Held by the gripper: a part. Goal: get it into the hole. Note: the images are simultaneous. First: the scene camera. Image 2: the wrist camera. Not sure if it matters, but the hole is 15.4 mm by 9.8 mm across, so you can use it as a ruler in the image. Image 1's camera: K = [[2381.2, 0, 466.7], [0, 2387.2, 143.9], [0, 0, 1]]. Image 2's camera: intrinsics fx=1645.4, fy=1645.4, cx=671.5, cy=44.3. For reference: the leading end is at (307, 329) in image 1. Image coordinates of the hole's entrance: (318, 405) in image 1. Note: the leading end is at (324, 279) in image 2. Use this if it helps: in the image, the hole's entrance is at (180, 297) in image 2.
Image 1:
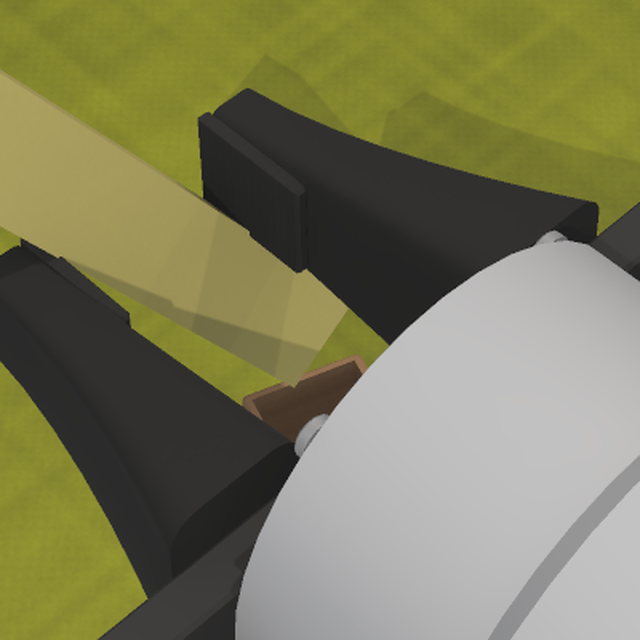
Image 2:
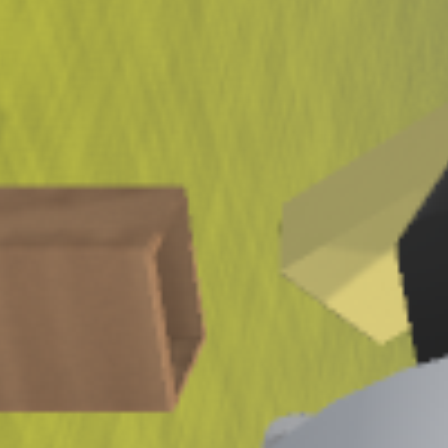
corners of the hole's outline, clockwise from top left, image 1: (251, 399), (354, 360), (385, 411), (281, 452)
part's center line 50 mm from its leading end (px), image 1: (85, 197)
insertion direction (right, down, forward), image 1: [-0.03, 0.68, 0.73]
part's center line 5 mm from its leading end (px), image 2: (365, 255)
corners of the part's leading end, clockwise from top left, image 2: (281, 221), (365, 284), (366, 336), (279, 273)
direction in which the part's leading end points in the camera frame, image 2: [-0.83, 0.50, 0.26]
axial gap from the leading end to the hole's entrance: 12.8 mm
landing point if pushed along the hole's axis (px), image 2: (189, 279)
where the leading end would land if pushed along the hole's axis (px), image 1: (309, 389)
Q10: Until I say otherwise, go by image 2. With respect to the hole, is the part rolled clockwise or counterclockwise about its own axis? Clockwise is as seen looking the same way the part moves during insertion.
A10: counterclockwise
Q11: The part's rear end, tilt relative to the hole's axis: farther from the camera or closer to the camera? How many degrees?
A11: closer, 22°
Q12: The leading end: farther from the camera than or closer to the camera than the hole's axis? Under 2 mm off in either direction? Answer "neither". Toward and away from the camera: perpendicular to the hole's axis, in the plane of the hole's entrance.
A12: farther
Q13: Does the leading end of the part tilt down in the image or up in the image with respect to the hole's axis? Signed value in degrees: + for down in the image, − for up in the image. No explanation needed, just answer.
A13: 27
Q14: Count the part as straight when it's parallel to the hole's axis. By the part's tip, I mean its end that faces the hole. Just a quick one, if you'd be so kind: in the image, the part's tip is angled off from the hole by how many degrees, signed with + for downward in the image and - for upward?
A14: +27°
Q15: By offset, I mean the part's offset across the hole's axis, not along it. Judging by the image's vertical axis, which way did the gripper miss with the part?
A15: Up
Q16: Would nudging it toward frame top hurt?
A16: Yes
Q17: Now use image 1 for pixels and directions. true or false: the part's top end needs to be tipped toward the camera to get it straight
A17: false
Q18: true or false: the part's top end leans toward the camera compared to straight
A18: true
